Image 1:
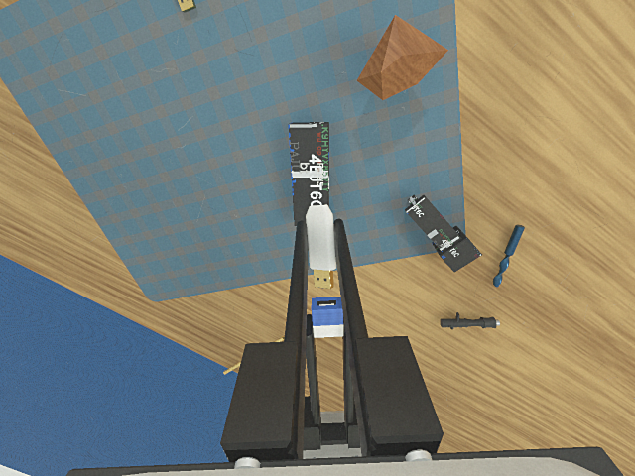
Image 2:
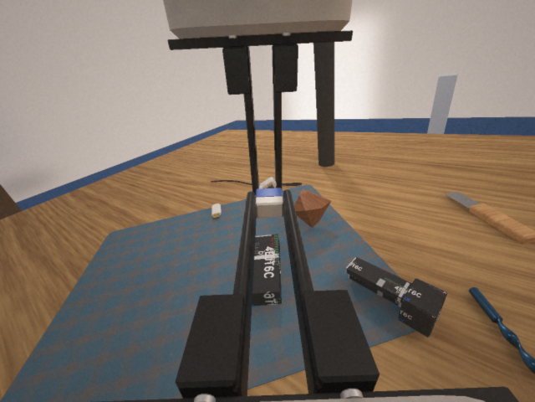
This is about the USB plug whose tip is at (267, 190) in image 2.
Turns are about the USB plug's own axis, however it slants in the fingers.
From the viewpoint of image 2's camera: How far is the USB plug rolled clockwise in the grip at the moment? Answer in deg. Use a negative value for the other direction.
-31
